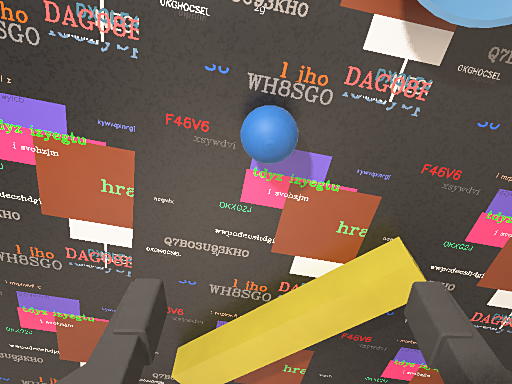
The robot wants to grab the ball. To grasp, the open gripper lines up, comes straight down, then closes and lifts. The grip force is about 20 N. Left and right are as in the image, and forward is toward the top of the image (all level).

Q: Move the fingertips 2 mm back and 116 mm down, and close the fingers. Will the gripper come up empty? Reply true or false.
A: true

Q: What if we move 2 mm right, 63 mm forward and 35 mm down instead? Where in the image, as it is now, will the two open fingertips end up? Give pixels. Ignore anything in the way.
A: [172, 50] and [415, 51]

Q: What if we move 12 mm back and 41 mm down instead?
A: [193, 241] and [365, 242]

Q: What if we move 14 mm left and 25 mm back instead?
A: [133, 348] and [349, 351]

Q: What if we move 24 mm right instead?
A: [246, 296] and [489, 298]

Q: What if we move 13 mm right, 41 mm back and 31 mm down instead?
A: [224, 310] and [390, 312]
